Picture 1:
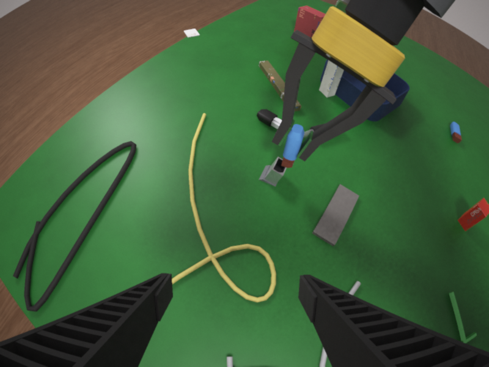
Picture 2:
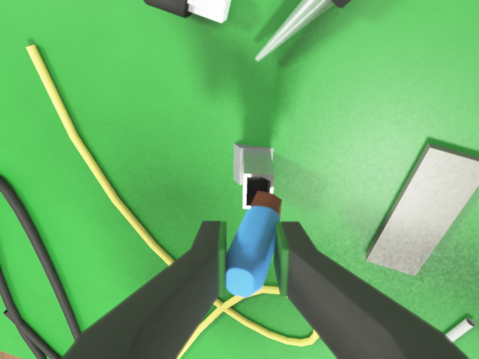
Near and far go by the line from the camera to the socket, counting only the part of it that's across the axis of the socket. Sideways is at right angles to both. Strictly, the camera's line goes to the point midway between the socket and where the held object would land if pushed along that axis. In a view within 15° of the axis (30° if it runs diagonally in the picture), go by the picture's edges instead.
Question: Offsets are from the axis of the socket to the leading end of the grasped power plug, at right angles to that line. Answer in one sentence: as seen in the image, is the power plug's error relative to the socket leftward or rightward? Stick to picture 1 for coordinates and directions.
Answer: Its error is rightward.
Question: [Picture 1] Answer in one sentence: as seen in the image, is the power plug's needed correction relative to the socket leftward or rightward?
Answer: Its needed correction is leftward.
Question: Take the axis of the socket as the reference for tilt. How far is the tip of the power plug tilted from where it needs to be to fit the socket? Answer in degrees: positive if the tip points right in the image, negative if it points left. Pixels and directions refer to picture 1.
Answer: +16.7°
